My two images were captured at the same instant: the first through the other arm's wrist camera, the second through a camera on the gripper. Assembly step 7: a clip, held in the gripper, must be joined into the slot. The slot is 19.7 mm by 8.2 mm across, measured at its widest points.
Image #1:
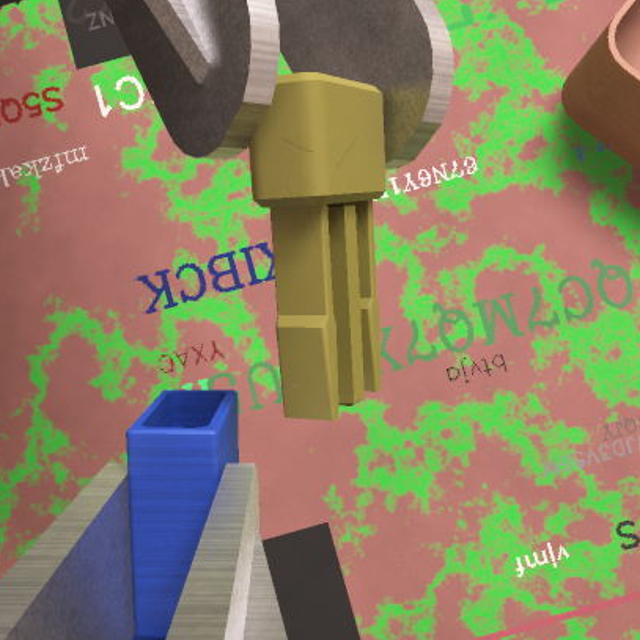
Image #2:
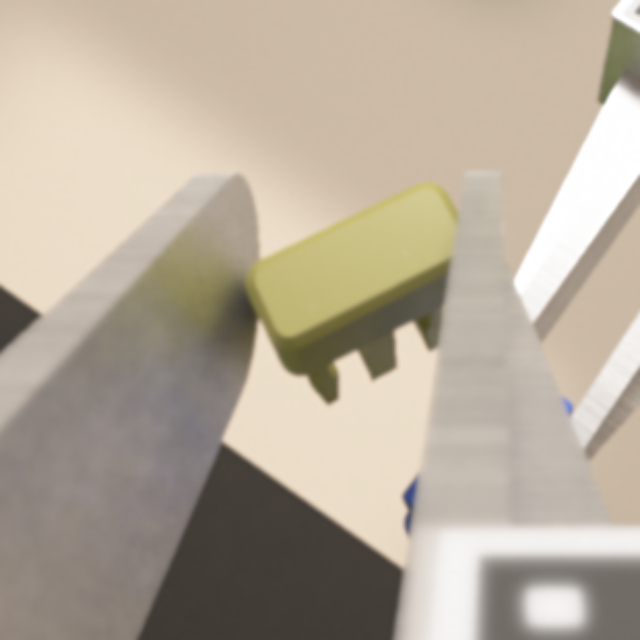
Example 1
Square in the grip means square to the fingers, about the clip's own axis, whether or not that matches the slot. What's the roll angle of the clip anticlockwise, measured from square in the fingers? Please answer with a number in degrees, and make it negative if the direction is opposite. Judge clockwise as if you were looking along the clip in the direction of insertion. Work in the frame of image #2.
29
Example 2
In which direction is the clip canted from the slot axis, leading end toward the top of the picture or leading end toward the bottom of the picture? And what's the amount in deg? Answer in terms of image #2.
2° up
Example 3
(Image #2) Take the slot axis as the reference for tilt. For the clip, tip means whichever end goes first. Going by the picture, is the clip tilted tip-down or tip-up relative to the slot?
tip-up
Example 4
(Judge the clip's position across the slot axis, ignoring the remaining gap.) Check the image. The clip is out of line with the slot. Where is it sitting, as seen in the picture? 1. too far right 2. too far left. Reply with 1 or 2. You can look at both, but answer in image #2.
2
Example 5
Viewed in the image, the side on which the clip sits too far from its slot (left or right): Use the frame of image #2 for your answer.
Left
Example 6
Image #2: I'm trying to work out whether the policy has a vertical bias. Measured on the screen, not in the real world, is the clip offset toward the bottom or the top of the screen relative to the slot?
Top
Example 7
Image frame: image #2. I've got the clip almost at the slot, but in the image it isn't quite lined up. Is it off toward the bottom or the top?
top
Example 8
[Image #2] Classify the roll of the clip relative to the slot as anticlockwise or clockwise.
clockwise
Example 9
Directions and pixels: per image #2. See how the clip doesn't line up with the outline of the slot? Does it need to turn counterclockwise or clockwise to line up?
counterclockwise
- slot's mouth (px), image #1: (186, 407)
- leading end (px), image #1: (335, 402)
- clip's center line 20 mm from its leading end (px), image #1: (326, 248)
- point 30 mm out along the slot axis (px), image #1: (180, 174)
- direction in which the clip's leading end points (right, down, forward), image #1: [0.06, 0.98, 0.20]
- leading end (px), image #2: (373, 352)
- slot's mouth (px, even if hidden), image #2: (489, 450)
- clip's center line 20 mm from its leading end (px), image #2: (367, 312)
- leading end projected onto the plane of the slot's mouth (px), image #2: (374, 354)
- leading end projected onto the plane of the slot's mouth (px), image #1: (335, 409)
